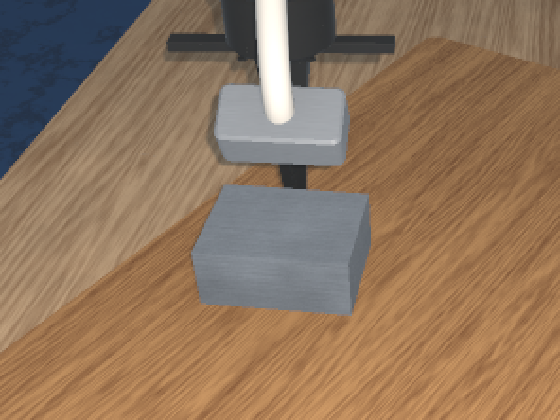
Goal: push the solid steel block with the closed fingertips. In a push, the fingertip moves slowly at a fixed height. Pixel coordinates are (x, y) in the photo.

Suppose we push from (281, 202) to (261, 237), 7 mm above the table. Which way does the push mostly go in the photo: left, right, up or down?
down

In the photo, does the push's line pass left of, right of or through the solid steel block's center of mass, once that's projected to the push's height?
Left of it

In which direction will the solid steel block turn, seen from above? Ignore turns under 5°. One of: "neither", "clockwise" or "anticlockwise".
anticlockwise
